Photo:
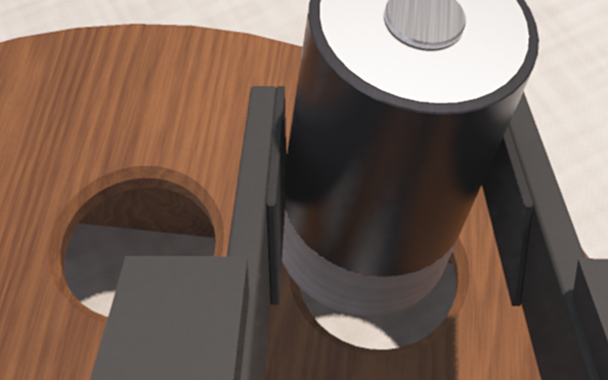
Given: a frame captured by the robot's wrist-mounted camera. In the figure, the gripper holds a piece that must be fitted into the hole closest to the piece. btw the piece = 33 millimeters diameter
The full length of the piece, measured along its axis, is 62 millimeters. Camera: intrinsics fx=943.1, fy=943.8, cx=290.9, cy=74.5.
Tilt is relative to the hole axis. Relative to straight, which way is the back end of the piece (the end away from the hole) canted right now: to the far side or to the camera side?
Far side
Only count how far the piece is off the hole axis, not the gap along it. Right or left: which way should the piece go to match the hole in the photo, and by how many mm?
Right, 4 mm
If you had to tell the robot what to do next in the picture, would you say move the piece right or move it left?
I'd say move it right.
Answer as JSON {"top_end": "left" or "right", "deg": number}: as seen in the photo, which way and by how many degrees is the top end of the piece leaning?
{"top_end": "right", "deg": 6}
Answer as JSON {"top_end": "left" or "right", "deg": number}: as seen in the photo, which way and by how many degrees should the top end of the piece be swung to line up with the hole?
{"top_end": "left", "deg": 6}
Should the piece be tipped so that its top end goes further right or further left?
left
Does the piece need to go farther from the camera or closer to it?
Farther from the camera, by 3 mm.
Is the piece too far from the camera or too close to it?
Too close to the camera, by 3 mm.
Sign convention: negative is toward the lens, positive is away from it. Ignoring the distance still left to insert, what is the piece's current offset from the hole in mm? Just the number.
-3
